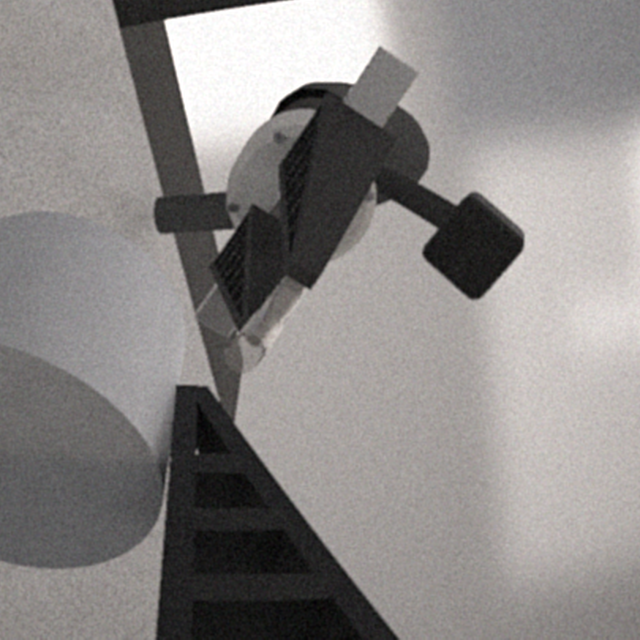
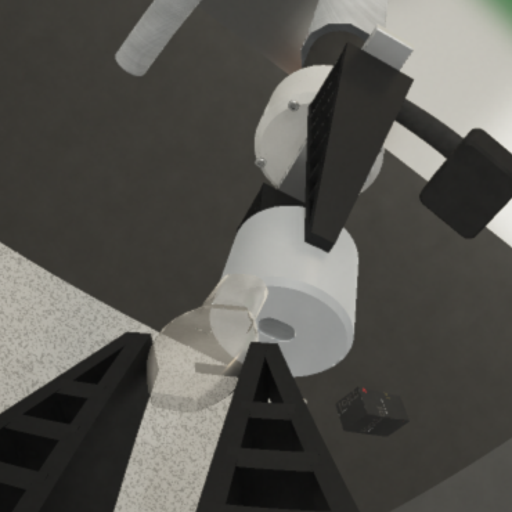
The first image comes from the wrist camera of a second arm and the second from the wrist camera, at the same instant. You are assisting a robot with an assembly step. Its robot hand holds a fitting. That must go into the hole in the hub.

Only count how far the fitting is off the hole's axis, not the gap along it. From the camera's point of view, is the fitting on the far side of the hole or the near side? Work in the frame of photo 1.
The far side

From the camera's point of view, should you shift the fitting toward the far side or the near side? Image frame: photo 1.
The near side

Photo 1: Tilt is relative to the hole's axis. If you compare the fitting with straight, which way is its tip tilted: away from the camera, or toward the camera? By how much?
Toward the camera, 8 degrees

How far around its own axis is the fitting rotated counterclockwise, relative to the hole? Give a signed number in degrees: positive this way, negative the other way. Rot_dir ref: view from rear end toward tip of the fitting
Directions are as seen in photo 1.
29

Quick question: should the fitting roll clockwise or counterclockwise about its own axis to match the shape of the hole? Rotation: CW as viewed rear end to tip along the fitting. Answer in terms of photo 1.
Clockwise

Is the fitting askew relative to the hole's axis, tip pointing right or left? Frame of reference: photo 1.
Left

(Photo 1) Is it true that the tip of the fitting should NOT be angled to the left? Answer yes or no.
yes
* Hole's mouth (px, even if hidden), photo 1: [70, 330]
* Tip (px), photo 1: [244, 354]
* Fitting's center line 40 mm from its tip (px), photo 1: [285, 296]
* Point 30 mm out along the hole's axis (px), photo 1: [103, 254]
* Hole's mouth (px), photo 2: [276, 330]
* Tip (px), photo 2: [243, 289]
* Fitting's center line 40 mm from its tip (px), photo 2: [186, 381]
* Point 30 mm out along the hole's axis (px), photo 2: [260, 411]
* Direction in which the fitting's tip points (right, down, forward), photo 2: [0.04, -0.18, 0.98]
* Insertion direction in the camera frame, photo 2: [0.04, -0.51, 0.86]
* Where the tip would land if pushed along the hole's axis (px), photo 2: [261, 230]
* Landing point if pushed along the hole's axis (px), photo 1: [244, 422]

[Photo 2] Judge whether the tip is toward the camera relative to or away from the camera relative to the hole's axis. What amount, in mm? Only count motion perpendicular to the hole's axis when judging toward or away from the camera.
Toward, 36 mm

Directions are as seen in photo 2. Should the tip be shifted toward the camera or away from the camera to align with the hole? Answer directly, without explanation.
Away
